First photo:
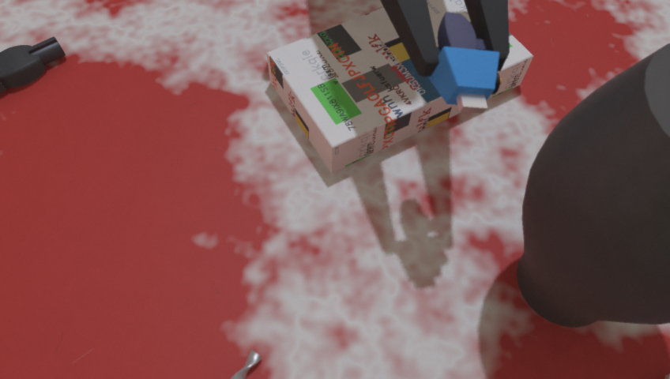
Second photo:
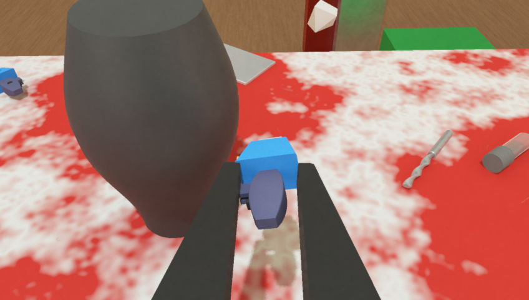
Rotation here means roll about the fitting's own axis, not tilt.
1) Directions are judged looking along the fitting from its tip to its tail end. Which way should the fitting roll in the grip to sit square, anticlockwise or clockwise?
anticlockwise
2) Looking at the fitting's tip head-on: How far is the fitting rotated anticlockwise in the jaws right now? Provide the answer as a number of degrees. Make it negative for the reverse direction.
-11
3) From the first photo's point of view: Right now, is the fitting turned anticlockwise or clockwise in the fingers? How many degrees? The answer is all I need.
clockwise, 11°
